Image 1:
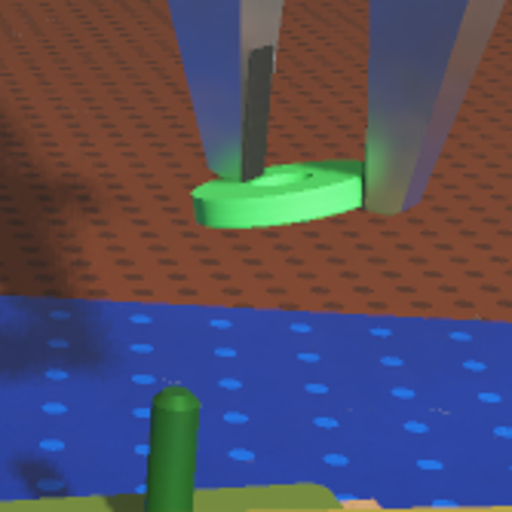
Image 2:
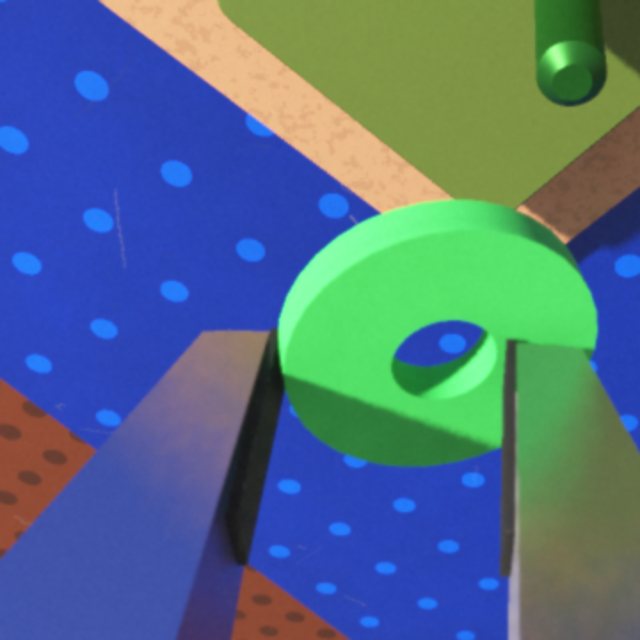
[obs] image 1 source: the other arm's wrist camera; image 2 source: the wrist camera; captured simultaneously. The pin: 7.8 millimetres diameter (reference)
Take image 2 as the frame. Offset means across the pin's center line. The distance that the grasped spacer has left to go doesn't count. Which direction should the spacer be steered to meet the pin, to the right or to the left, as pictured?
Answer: It should be steered to the right.

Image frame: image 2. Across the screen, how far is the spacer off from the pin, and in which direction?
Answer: 13 mm to the left

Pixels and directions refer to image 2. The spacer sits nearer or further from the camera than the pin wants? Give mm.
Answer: Further, 7 mm.

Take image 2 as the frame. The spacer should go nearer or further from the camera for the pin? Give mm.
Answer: Nearer, 7 mm.

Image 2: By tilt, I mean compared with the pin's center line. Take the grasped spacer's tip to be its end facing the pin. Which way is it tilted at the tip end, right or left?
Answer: left

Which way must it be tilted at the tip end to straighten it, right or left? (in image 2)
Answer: right

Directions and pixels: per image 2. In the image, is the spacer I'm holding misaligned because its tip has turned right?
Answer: No
